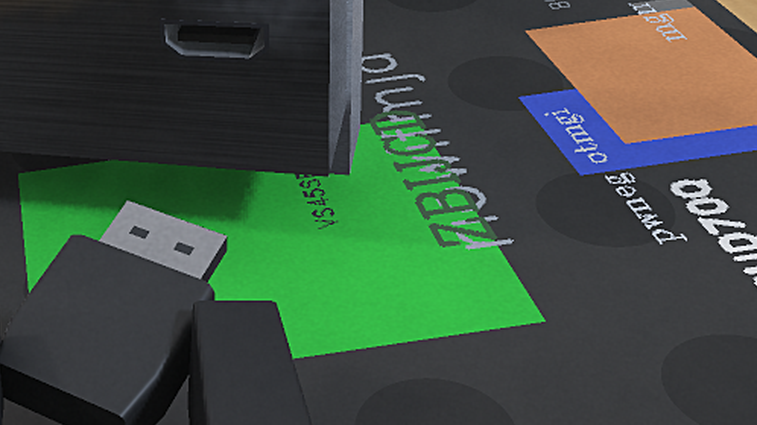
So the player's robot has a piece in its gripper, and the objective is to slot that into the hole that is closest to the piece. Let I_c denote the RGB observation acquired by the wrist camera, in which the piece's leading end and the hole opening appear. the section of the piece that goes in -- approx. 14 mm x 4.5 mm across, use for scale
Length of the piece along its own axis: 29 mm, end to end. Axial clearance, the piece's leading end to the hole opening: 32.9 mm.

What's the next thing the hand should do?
Tilt the piece's rear end 9.3° right and 16.0° closer to the camera, pivoting on its leading end. Turn it 5.6° counterclockwise, as seen from its rear end. Move the piece 5.2 mm left and 7.7 mm closer to the camera. Then slide it straight in.
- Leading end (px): (178, 228)
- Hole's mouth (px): (214, 41)
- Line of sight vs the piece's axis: 55.7°
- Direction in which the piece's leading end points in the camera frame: [0.49, -0.67, 0.55]
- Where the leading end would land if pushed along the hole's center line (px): (230, 96)
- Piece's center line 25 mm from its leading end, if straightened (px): (125, 361)
